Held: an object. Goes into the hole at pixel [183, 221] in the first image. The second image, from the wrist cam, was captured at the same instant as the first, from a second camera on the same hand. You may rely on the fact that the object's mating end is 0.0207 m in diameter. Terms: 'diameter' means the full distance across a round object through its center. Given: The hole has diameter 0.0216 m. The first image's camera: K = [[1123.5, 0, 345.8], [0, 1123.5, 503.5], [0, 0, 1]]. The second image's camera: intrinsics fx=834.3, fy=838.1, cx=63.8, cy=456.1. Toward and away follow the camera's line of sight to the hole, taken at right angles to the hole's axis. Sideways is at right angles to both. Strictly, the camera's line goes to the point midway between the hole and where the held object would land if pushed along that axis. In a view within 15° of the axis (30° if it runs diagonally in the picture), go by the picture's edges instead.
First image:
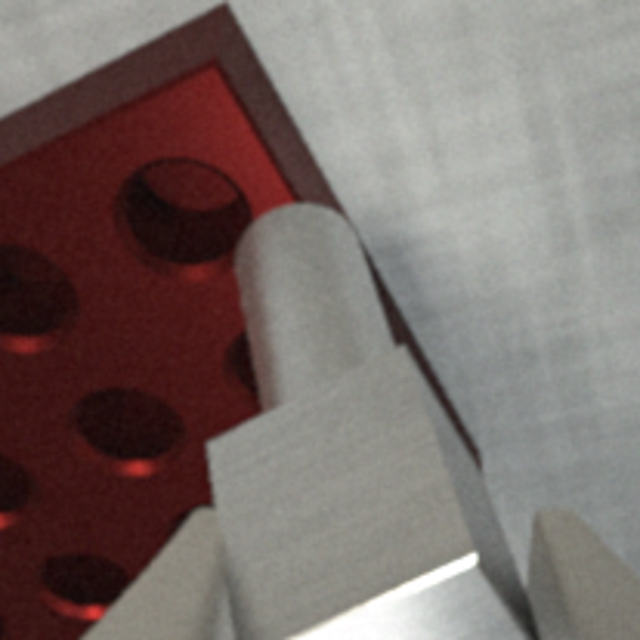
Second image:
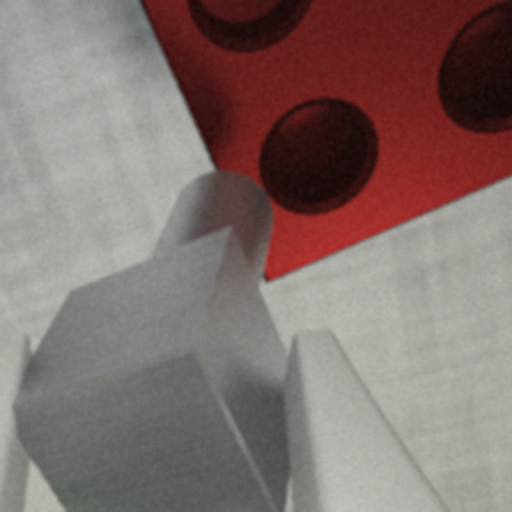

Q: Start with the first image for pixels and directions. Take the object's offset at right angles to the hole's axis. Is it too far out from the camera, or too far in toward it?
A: Too far in toward the camera, 9 mm.

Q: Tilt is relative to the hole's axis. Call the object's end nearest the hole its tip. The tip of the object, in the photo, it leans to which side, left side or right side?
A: left

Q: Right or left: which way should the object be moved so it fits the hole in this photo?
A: left

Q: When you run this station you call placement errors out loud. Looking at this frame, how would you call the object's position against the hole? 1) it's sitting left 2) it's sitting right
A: 2

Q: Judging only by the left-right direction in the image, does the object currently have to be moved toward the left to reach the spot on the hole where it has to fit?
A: Yes

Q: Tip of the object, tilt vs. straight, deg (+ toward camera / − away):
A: -2°

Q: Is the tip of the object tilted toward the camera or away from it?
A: away

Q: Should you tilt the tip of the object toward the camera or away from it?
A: toward
